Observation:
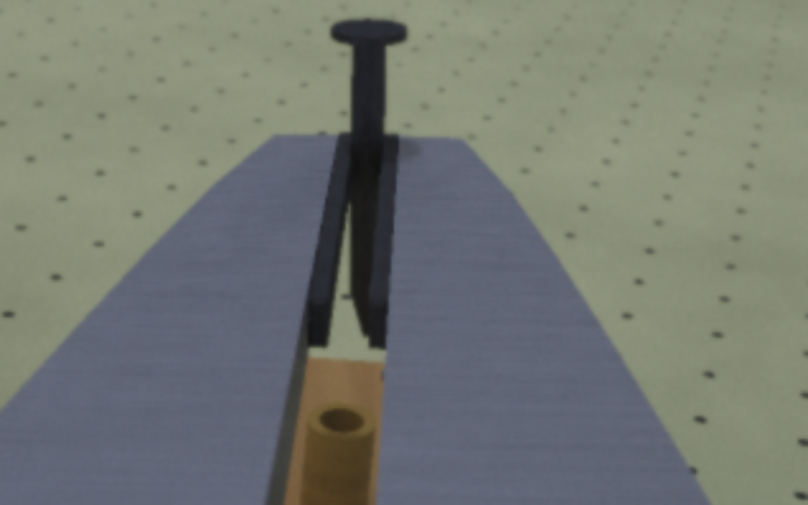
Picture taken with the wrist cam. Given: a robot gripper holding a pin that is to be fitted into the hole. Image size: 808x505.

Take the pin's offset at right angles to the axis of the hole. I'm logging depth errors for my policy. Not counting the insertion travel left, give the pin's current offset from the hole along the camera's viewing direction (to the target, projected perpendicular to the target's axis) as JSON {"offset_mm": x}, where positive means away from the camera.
{"offset_mm": -1.6}
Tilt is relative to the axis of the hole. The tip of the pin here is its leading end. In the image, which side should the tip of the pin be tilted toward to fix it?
Left
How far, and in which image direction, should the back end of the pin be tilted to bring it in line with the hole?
4° to the right
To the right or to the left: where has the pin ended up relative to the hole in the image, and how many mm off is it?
To the right, 1.7 mm
